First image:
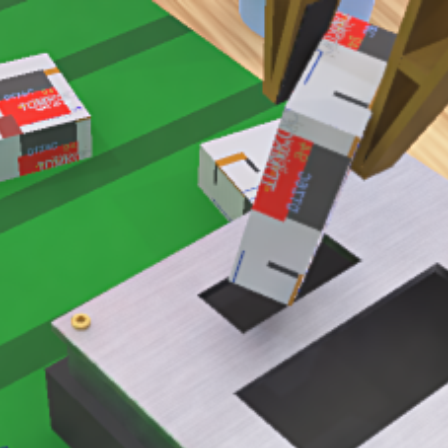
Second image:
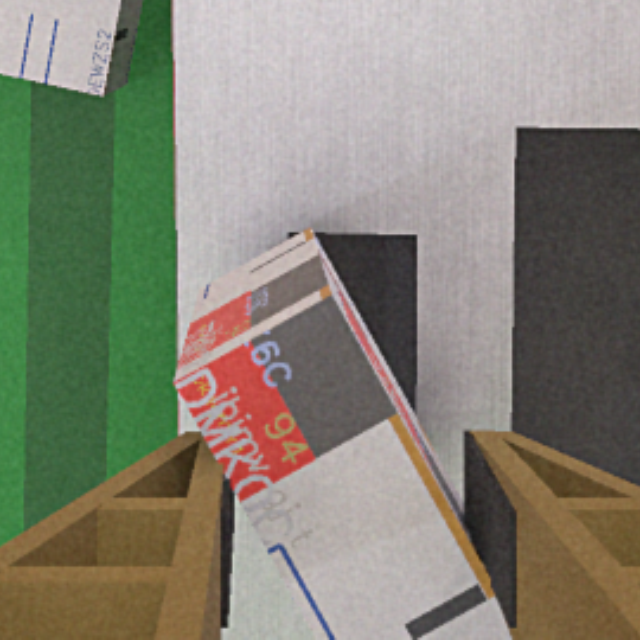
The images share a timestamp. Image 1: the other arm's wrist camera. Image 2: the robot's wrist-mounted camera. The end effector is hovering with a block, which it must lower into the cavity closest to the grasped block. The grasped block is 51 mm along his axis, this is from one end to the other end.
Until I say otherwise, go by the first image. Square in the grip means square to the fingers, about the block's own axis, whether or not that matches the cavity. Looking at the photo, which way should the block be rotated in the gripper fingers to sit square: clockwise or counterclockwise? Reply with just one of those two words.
clockwise
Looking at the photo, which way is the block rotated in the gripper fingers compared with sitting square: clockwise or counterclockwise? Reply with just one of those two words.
counterclockwise
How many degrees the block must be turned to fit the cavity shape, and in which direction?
29.1° clockwise
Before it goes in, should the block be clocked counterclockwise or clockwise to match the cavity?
clockwise
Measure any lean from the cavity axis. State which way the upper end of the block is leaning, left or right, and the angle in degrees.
Right, 9.5 degrees
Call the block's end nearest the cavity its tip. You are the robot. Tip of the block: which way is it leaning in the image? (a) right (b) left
b
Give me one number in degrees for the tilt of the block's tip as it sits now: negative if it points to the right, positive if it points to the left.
+9.5°
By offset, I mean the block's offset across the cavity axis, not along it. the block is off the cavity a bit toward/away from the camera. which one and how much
away, 2.7 mm
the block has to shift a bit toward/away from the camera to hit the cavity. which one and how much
toward, 2.7 mm
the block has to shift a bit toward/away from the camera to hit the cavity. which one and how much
toward, 2.7 mm
